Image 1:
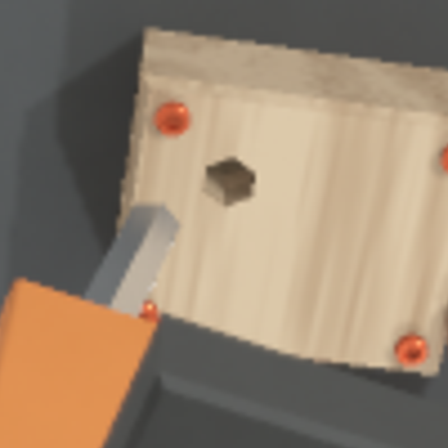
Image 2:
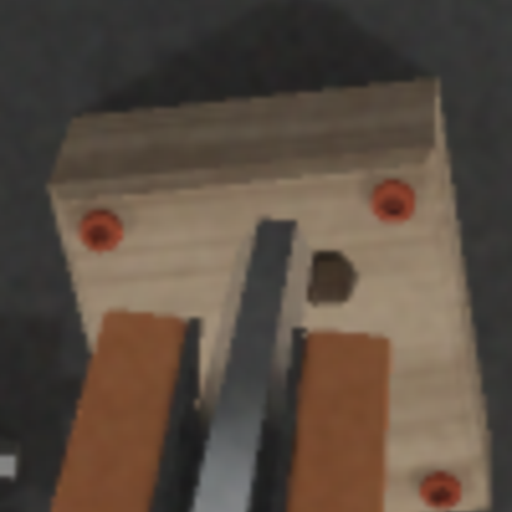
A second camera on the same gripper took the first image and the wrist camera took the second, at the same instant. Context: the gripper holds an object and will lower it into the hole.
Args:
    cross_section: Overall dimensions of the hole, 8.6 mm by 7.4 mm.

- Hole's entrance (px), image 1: (229, 182)
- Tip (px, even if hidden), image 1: (153, 224)
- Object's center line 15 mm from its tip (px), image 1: (128, 274)
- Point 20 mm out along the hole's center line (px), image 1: (229, 253)
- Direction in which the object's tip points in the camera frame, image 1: [0.17, -0.33, 0.93]
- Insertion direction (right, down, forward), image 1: [-0.01, -0.40, 0.92]
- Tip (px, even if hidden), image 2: (275, 248)
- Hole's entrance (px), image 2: (324, 278)
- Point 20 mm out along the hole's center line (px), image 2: (314, 378)
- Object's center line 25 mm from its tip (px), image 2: (258, 337)
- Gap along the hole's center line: 9.4 mm
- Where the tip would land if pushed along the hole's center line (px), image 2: (282, 204)
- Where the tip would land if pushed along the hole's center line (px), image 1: (156, 192)

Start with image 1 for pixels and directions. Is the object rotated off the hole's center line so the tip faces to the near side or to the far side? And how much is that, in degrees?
4° to the far side

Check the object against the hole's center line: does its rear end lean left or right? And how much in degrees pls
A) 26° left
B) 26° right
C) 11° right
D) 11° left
D

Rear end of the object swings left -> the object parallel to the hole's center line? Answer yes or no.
No

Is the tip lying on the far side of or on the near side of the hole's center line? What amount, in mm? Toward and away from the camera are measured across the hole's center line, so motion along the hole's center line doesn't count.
2.1 mm to the far side

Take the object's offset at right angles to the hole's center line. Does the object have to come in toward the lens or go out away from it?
in

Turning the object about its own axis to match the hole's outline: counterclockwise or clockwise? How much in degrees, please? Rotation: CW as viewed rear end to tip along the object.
13° counterclockwise

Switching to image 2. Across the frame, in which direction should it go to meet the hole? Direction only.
right

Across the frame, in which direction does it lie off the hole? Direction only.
left
